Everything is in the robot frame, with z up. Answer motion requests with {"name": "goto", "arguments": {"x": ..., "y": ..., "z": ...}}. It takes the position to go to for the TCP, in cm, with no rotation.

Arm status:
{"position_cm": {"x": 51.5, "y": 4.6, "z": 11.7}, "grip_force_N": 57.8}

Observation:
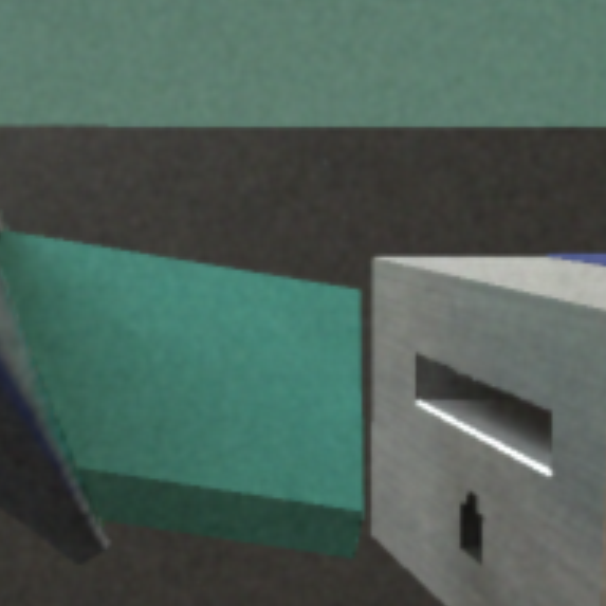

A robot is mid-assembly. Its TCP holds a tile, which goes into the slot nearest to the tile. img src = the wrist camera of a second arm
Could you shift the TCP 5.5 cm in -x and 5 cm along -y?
{"name": "goto", "arguments": {"x": 46.0, "y": -0.4, "z": 11.7}}
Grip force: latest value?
57.8 N
